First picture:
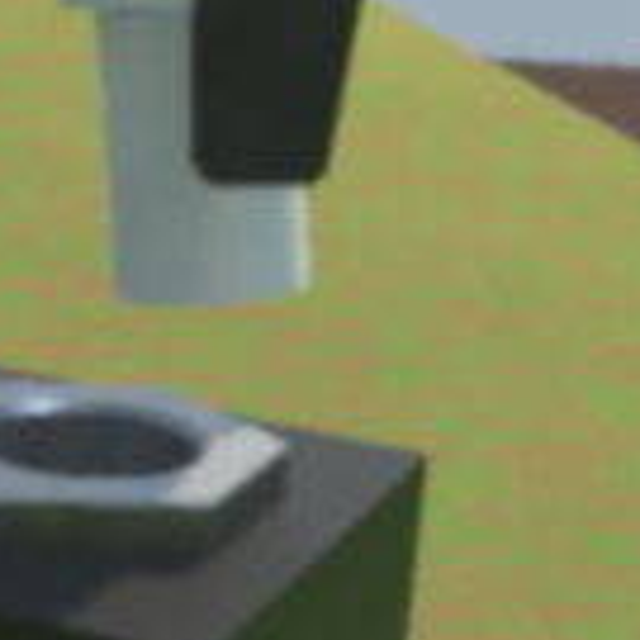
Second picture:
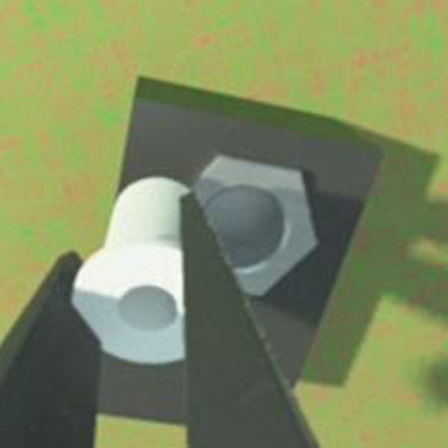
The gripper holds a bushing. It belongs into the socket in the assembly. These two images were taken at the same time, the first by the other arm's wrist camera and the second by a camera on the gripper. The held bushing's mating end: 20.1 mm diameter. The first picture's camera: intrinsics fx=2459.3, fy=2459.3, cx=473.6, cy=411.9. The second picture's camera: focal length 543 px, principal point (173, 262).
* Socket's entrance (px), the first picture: (87, 437)
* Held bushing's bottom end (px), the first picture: (212, 288)
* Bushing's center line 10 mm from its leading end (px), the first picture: (206, 193)
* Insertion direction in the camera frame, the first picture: [-0.11, 0.95, 0.30]
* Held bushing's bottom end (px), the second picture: (158, 218)
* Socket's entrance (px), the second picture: (242, 230)
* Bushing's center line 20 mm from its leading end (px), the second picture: (152, 270)
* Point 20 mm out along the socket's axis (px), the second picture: (255, 265)
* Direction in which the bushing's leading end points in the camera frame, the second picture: [0.03, -0.57, 0.82]
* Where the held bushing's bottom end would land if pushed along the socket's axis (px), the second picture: (158, 202)
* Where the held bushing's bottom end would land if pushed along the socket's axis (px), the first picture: (204, 387)
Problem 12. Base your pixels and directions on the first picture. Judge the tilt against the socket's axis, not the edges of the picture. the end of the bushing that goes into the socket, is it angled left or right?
right
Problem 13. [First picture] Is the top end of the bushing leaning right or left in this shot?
Left.
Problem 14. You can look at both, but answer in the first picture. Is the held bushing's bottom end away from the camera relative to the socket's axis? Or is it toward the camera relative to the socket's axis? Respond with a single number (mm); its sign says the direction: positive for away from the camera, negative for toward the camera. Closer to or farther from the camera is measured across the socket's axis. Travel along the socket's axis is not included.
19
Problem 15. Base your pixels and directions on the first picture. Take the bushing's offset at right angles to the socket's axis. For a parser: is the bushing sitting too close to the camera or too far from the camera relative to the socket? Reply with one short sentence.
It is too far from the camera.
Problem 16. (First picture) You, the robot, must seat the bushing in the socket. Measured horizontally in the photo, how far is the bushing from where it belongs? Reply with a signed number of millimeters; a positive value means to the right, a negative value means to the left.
+11 mm
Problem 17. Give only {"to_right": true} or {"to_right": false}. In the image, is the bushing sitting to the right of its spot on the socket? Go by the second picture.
{"to_right": false}
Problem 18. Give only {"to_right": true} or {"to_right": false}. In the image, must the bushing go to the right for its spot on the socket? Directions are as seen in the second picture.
{"to_right": true}
